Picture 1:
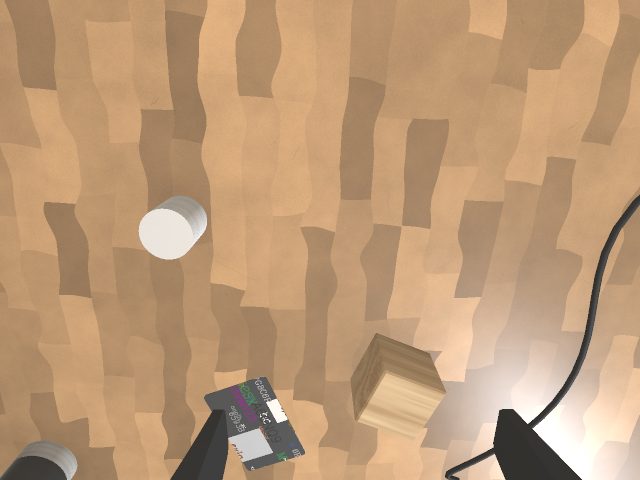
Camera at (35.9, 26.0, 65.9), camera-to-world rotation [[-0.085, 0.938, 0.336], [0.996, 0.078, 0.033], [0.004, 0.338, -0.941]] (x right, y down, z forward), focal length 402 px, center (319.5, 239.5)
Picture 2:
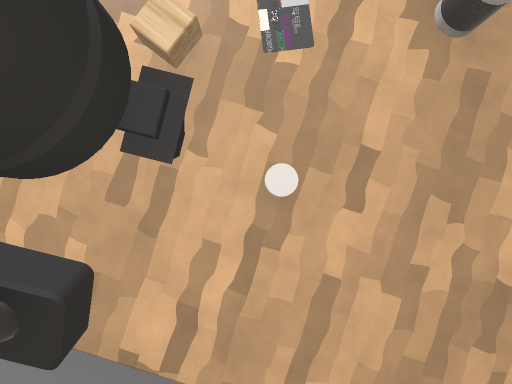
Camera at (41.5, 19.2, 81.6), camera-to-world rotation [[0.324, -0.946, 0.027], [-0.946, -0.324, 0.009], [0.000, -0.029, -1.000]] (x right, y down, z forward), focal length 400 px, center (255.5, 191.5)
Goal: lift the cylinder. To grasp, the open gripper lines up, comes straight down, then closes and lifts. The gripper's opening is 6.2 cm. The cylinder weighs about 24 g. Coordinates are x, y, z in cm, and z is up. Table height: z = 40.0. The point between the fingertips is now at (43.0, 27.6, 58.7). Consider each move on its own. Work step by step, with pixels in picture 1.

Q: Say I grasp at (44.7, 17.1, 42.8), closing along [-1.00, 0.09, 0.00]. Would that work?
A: Open fingertips: (157, 281) and (161, 186)
Their height above the table: 2.8 cm
Way in: clear.
The fingers overlap it by 0.4 cm from their tips.
Width at the pads: 3.1 cm
Once gripped, the pads press on it head-on.
Weight: about 24 g
Center of mass: (175, 226), 0.5 cm horizontally from the middle of where it's gripped
The pads can hold that.
Answer: Yes.

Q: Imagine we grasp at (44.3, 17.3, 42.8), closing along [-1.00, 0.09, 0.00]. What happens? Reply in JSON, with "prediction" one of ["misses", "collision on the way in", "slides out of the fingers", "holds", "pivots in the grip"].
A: Open fingertips: (161, 276) and (165, 180)
Their height above the table: 2.8 cm
Way in: clear.
The fingers overlap it by 0.4 cm from their tips.
Width at the pads: 3.1 cm
Once gripped, the pads press on it head-on.
Weight: about 24 g
Center of mass: (175, 226), 0.3 cm horizontally from the middle of where it's gripped
The pads can hold that.
Answer: {"prediction": "holds"}

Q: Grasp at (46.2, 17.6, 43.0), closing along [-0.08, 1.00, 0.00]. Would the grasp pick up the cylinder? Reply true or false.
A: Open fingertips: (117, 260) and (218, 260)
Their height above the table: 3.0 cm
Way in: clear.
The fingers overlap it by 0.2 cm from their tips.
They meet a corner or a slope.
That's too steep for friction to hold.
Answer: false

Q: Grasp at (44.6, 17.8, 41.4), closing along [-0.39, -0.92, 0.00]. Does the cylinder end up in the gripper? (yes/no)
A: Open fingertips: (132, 207) and (223, 249)
Their height above the table: 1.4 cm
Way in: clear.
The fingers overlap it by 1.8 cm from their tips.
Width at the pads: 3.1 cm
Once gripped, the pads press on it head-on.
Weight: about 24 g
Center of mass: (175, 226), 0.1 cm horizontally from the middle of where it's gripped
The pads can hold that.
Answer: yes

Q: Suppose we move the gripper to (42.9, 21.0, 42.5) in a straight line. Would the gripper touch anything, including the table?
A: Path of the gripper's tip: (361, 427) to (224, 211)
Height above the table: 18.7 cm to 2.5 cm
After 16.8 cm, a finger hits the cylinder at (174, 223).
Answer: Yes.

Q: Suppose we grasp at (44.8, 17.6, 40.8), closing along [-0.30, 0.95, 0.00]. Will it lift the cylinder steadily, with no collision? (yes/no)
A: Open fingertips: (135, 238) and (225, 218)
Their height above the table: 0.8 cm
Way in: clear.
The fingers overlap it by 2.5 cm from their tips.
Width at the pads: 3.1 cm
Once gripped, the pads press on it head-on.
Weight: about 24 g
Center of mass: (175, 226), 0.4 cm horizontally from the middle of where it's gripped
The pads can hold that.
Answer: yes
